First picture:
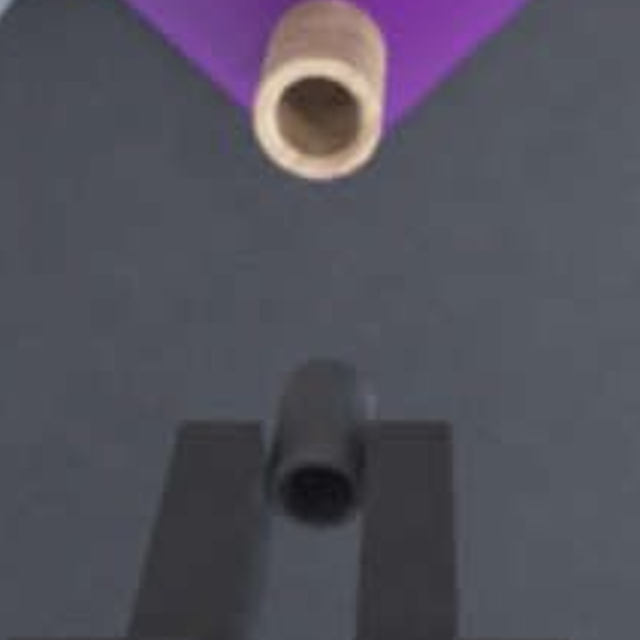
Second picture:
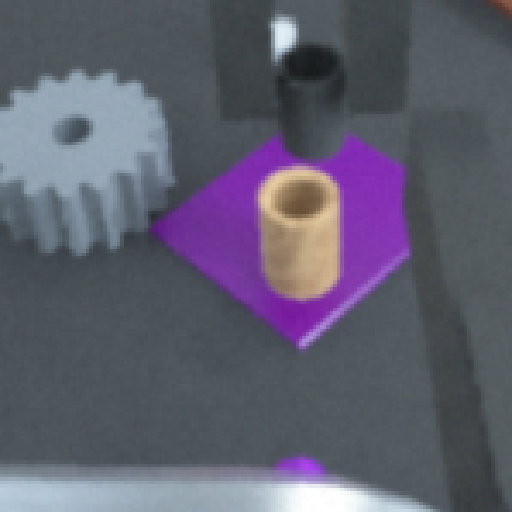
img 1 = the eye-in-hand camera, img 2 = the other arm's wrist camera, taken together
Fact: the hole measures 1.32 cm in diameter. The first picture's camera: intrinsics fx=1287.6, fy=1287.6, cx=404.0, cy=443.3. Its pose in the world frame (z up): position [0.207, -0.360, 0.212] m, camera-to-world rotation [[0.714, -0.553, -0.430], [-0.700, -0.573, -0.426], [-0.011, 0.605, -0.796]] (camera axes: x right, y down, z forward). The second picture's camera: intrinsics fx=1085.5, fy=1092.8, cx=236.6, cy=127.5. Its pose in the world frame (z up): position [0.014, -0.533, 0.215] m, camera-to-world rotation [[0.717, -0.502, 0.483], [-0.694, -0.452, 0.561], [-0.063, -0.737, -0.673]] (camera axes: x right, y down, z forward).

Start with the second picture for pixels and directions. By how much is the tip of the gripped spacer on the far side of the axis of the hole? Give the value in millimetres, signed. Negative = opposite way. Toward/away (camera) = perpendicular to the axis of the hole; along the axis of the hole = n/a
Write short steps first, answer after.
The second picture: leading end at (312, 137), hole at (298, 195)
The first picture: leading end at (326, 396), hole at (317, 120)
Let g be the gap along the axis, d the offset away from the second picture's camera, and s the offset to the right in the second picture
s ≈ 3.4 mm
In the second picture it looks 11.2 mm out along the axis: 0.69 g + 0.72 d - 0.01 s = 11.2
In the first picture it looks 35.8 mm out along the axis: 0.4 g - 0.9 d - 0.16 s = 35.8
Solving: g = 39.9 mm, d = -22.6 mm
Answer: -22.6
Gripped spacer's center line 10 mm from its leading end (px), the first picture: (321, 444)
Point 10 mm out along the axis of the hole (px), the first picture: (312, 148)
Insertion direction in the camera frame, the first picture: [0.01, -0.61, 0.80]
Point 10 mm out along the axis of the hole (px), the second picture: (297, 165)
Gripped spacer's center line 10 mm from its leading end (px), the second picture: (311, 101)
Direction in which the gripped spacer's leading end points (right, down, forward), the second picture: [0.07, 0.70, 0.71]
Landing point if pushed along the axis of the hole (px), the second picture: (315, 269)
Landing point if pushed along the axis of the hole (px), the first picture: (341, 254)
